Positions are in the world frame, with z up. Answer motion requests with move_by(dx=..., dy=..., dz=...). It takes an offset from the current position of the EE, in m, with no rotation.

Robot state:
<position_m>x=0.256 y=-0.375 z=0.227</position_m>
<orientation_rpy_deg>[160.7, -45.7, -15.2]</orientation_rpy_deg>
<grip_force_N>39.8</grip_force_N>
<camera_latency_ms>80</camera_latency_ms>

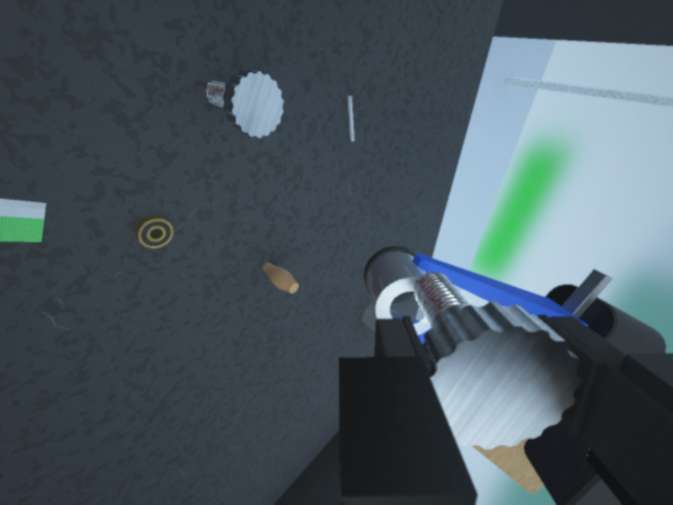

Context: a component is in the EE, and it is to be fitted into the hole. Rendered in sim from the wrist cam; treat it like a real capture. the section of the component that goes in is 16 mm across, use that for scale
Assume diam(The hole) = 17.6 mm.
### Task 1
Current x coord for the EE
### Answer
0.256
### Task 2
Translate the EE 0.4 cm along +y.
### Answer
move_by(dx=0.000, dy=0.004, dz=0.000)
